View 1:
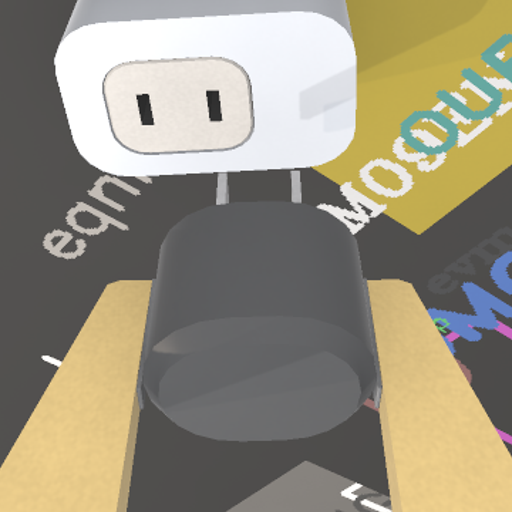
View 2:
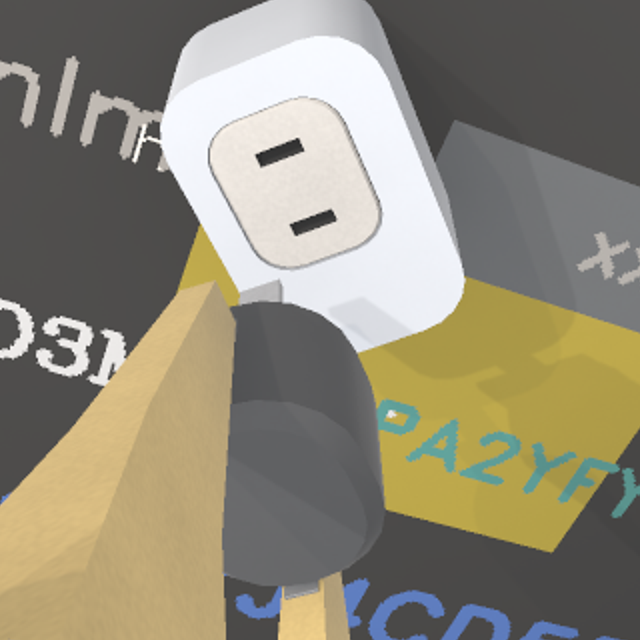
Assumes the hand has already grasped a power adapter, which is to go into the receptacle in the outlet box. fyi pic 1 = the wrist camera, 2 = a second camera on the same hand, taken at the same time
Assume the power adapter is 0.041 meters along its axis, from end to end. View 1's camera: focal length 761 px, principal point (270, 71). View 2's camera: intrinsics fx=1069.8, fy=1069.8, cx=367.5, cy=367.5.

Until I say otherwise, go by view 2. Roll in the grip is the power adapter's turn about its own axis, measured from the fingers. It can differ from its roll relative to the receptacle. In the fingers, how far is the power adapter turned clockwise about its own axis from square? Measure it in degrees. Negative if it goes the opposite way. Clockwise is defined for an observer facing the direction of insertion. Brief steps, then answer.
Across its tip, its midline runs from (258, 327) to (297, 314)
Square in the fingers, that would run from (258, 326) to (297, 315)
So it's rolled about 2° anticlockwise
So: -2

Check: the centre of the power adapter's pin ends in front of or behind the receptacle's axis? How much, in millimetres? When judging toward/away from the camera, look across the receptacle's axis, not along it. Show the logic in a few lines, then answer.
View 2: tip at (278, 321), receptacle at (297, 188)
View 1: tip at (259, 183), receptacle at (179, 108)
Let g be the gap along the axis, d the offset away from view 2's camera, and s the offset to the right in view 2
s ≈ -2.0 mm
In view 2 it looks 20.0 mm out along the axis: 0.46 g + 0.89 d + 0.01 s = 20.0
In view 1 it looks 11.3 mm out along the axis: 0.61 g + 0.17 d - 0.77 s = 11.3
Solving: g = 11.4 mm, d = 16.6 mm
So: Behind, 16.6 mm

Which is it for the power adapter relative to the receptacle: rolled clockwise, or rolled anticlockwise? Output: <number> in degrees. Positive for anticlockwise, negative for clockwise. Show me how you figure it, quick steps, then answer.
Across its tip, its midline runs from (258, 327) to (297, 314)
Matched to the receptacle, that would run from (259, 327) to (297, 314)
So it's rolled about 2° clockwise
So: -2

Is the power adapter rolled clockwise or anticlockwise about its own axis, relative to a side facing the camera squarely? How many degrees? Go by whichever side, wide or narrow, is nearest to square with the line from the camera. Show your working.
Across its tip, its midline runs from (258, 327) to (297, 314)
Square to the camera, that would run from (257, 320) to (298, 321)
So it's rolled about 24° anticlockwise
So: Anticlockwise, 24°
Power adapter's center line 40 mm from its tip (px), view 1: (259, 386)
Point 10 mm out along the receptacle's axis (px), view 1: (174, 143)
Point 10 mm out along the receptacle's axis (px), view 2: (295, 220)
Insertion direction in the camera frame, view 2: [-0.04, -0.60, 0.80]
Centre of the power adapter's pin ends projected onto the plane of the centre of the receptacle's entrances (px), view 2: (280, 280)
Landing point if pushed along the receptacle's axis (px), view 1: (259, 142)
